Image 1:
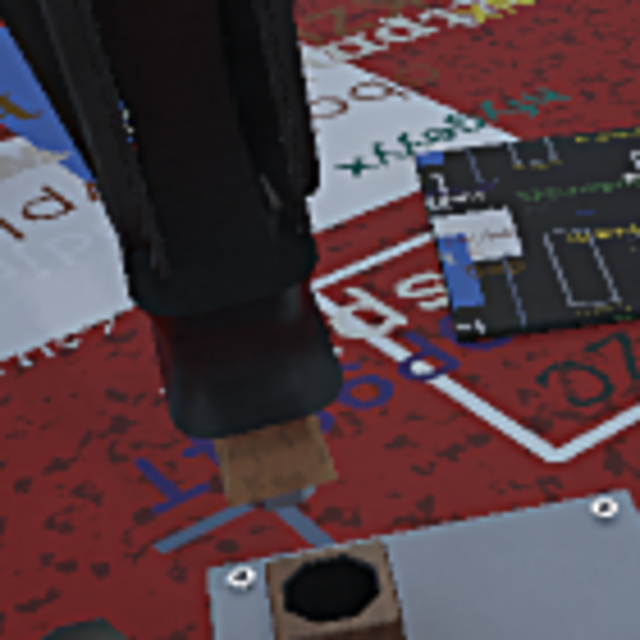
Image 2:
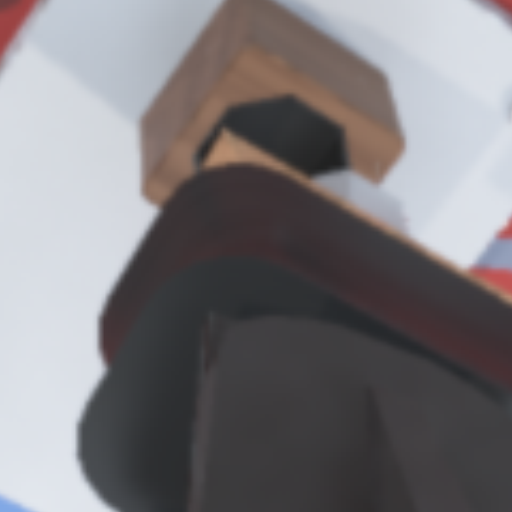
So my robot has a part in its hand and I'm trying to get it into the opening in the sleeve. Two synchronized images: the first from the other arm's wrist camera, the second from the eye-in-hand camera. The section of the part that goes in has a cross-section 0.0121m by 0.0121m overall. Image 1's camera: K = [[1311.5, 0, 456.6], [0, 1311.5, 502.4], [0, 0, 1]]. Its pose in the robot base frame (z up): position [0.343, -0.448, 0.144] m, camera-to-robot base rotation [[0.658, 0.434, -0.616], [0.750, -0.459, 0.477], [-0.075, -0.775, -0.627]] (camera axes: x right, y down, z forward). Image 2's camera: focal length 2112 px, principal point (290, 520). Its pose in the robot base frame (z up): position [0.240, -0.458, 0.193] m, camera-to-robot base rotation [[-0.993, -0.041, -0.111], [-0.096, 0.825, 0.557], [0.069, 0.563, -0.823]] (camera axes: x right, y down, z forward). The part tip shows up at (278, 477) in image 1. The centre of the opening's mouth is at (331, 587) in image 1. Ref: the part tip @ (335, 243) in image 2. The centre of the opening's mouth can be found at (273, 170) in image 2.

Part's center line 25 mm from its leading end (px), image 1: (238, 329)
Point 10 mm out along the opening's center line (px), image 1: (321, 534)
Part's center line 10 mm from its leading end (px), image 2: (337, 291)
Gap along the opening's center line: 1.9 cm
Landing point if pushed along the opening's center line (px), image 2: (316, 143)
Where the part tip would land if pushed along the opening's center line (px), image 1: (300, 585)

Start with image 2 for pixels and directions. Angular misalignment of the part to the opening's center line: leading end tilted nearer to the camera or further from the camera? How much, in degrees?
6° further

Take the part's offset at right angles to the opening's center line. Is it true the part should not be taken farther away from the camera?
No

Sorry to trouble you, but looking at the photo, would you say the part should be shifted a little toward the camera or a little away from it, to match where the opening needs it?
away

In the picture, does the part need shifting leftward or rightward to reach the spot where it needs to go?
It needs shifting leftward.

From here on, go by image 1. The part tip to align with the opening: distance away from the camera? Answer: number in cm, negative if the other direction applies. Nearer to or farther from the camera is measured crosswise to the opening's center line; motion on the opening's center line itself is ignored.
-0.2

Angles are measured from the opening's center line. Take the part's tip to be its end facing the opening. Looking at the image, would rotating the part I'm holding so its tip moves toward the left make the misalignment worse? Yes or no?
No

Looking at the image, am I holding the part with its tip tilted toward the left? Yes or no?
No
